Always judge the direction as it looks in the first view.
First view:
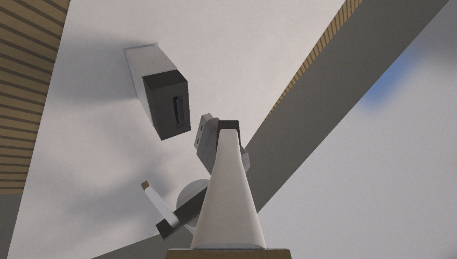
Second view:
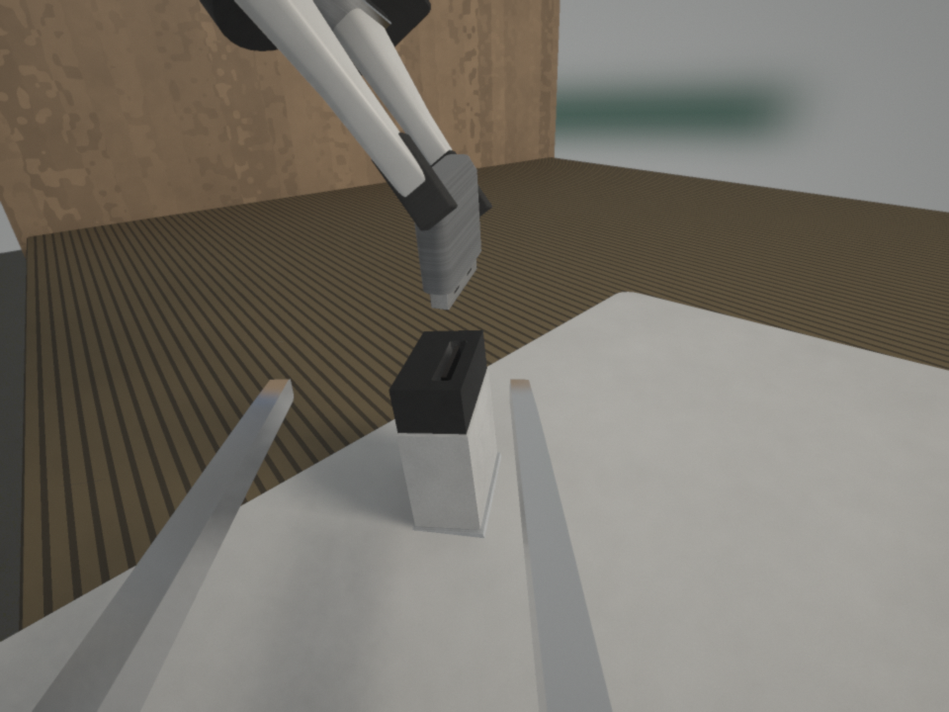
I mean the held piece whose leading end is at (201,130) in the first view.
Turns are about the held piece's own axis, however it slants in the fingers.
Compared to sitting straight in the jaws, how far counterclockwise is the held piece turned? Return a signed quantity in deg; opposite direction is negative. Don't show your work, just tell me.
-4
